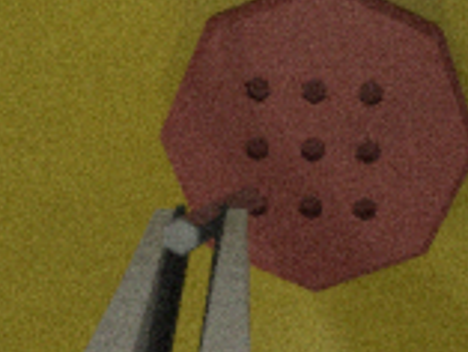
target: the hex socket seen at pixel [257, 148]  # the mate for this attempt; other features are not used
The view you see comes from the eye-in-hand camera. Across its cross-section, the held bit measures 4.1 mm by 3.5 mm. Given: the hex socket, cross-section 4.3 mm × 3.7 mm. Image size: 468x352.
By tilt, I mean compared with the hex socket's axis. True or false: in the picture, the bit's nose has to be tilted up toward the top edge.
True

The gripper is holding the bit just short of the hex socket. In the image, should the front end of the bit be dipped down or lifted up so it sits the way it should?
up

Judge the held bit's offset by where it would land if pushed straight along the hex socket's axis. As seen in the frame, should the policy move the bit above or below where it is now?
Above

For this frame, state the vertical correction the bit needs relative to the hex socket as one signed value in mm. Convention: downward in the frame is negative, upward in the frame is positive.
+5.0 mm

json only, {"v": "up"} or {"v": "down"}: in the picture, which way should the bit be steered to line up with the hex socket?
{"v": "up"}

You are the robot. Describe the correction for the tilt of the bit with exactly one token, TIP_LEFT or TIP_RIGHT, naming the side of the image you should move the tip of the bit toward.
TIP_LEFT
